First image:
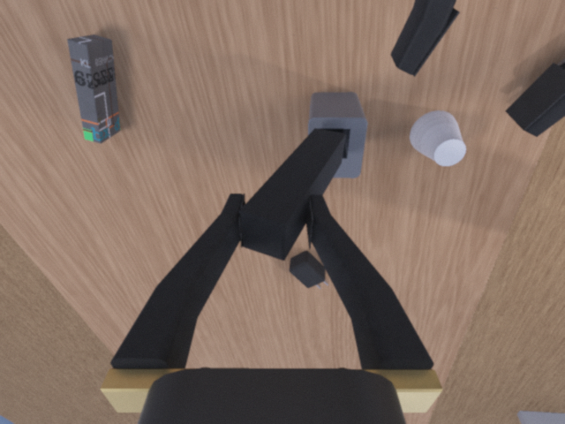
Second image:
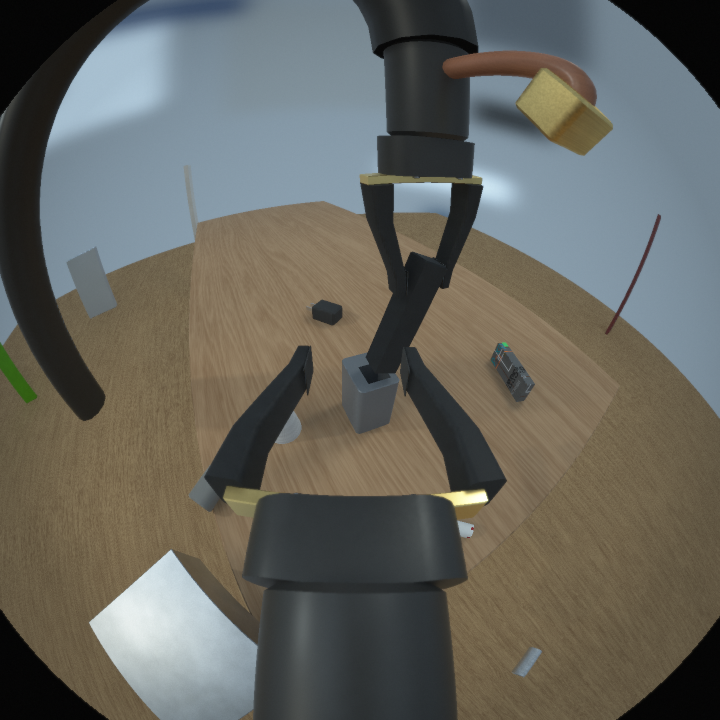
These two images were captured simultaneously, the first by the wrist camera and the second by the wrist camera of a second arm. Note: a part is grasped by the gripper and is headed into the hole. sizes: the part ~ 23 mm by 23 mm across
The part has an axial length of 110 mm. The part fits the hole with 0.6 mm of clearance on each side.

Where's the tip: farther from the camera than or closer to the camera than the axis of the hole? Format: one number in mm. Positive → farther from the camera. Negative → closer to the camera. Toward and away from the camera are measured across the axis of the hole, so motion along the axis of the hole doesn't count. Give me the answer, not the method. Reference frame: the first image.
-4
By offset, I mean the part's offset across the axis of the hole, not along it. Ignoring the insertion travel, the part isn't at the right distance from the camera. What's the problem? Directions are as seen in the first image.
It's too close to the camera.
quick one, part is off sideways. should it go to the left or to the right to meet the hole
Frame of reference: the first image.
to the right
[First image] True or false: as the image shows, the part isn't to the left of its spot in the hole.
False
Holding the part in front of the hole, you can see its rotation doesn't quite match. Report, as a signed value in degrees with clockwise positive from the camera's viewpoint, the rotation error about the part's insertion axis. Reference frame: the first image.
+3 degrees
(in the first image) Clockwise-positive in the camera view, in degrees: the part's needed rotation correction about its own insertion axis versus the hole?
-3°
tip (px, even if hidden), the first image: [328, 145]
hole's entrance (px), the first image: [332, 144]
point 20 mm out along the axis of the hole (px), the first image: [333, 155]
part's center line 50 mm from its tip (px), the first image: [305, 177]
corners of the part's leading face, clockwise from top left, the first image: [316, 129], [344, 134], [340, 160], [314, 155]
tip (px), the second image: [379, 366]
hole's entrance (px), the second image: [374, 372]
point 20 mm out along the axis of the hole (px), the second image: [376, 357]
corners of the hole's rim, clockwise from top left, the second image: [358, 367], [379, 361], [391, 377], [368, 384]
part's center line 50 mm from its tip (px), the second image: [400, 321]
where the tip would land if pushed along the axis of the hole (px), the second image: [378, 373]
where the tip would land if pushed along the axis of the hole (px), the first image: [328, 140]
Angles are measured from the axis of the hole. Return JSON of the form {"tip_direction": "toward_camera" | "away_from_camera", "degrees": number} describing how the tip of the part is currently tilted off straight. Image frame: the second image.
{"tip_direction": "toward_camera", "degrees": 10}
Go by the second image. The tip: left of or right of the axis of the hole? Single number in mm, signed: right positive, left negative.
+4
